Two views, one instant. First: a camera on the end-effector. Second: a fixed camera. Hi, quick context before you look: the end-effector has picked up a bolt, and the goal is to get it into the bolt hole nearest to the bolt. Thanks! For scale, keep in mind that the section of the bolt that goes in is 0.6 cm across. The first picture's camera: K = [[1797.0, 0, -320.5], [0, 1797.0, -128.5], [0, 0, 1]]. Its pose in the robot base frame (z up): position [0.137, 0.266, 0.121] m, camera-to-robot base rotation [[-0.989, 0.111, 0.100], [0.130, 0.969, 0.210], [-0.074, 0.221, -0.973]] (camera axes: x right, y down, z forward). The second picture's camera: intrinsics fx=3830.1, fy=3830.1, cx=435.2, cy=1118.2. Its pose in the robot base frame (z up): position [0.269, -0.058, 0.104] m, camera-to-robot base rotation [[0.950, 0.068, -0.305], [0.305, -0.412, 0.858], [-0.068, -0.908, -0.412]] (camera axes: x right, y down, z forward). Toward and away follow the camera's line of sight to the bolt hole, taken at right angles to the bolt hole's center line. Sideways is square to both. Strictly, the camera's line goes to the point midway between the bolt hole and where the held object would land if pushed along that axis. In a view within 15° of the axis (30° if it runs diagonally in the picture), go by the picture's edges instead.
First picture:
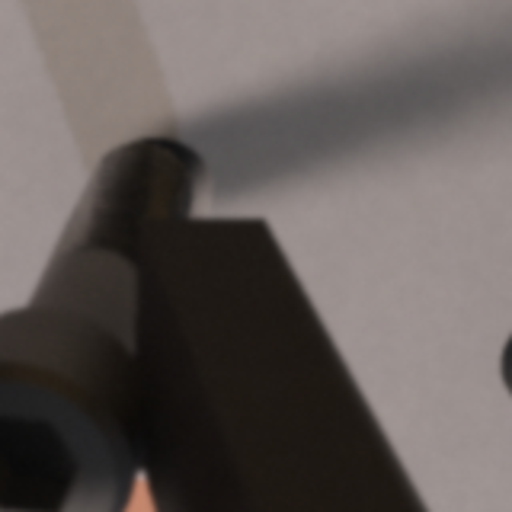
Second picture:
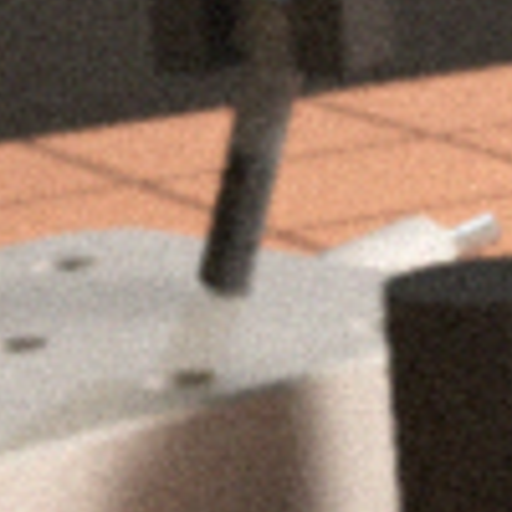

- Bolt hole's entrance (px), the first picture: (153, 191)
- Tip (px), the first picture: (143, 187)
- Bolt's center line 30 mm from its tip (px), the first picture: (27, 456)
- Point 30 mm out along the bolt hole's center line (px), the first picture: (280, 465)
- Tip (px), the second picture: (223, 284)
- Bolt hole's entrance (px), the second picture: (219, 292)
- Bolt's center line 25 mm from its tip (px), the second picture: (278, 49)
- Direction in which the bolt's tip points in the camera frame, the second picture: [-0.25, 0.83, 0.50]
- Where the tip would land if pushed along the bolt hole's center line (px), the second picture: (223, 294)
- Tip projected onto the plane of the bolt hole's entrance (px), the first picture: (139, 180)
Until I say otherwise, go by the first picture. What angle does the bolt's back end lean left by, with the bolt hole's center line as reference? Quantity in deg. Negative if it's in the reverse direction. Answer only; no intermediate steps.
18
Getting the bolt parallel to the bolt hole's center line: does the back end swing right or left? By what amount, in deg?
Right, 18°
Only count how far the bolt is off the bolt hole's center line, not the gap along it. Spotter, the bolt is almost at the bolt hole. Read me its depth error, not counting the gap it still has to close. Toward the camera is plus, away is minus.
+1.0 mm
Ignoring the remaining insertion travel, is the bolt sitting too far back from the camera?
No.
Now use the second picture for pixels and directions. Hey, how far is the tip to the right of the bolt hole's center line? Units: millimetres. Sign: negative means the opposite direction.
0.4
